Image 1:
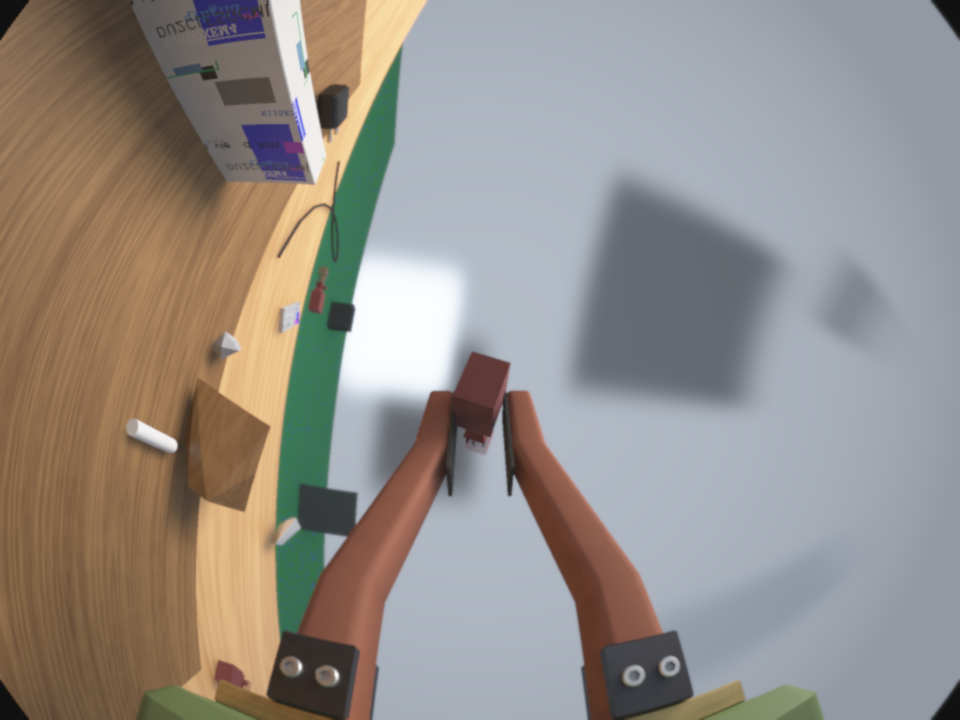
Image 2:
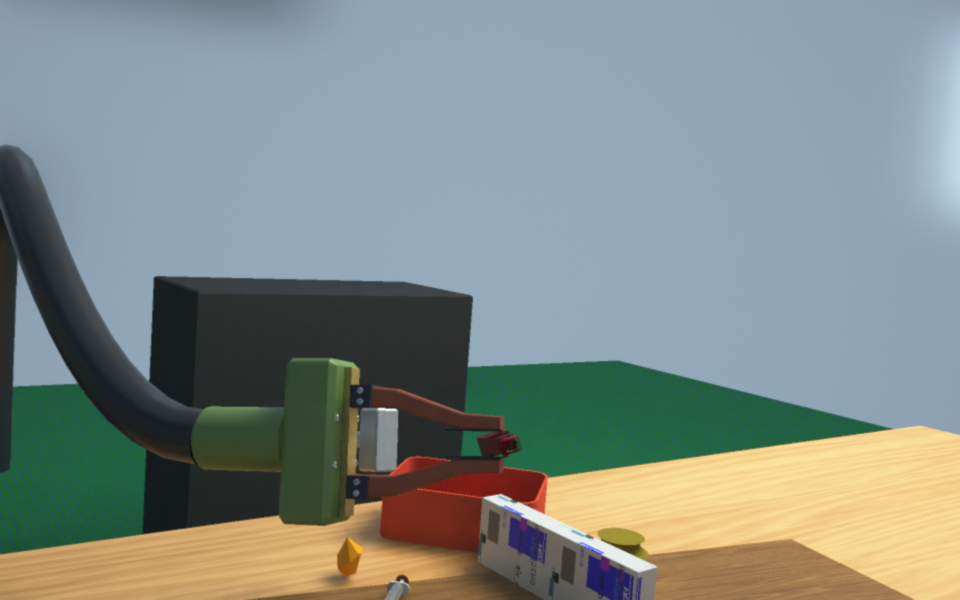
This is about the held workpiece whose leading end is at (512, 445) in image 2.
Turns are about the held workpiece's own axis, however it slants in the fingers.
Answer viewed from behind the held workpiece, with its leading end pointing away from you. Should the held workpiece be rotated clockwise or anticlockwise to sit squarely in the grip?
Anticlockwise
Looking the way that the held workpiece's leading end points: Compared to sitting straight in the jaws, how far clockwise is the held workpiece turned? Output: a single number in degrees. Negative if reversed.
19
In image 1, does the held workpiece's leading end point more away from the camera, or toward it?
Away
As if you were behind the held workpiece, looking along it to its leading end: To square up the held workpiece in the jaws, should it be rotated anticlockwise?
Yes
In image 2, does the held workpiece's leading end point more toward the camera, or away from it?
Toward
